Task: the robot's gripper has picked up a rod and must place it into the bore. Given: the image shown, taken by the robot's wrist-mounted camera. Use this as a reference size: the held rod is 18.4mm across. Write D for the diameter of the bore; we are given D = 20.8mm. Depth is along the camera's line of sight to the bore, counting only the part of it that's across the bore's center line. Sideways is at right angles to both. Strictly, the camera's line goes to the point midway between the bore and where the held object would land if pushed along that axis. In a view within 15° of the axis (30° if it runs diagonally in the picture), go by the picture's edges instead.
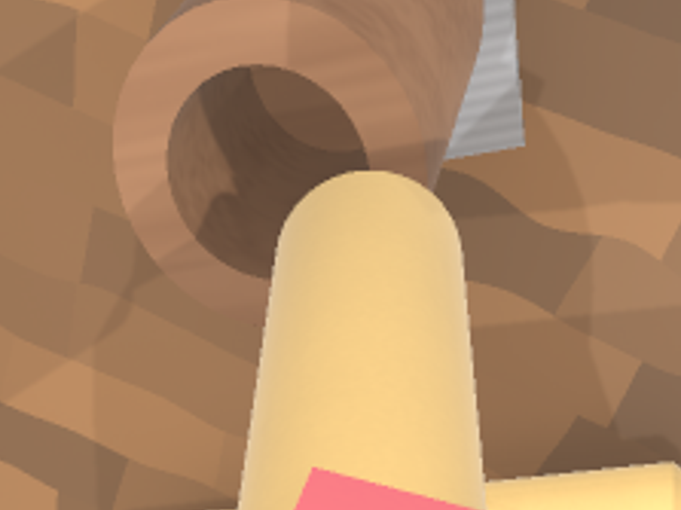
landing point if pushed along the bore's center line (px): (373, 244)
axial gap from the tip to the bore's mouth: 3 mm

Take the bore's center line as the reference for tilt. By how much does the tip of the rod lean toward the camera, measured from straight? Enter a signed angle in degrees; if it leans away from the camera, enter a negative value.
-5°

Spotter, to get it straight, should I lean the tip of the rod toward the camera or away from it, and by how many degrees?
Toward the camera, 5°

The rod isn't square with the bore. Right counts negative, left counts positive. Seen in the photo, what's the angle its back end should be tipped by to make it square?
8°
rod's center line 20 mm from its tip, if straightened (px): (328, 362)
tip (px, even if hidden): (368, 257)
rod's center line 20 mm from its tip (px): (365, 360)
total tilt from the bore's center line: 10 degrees
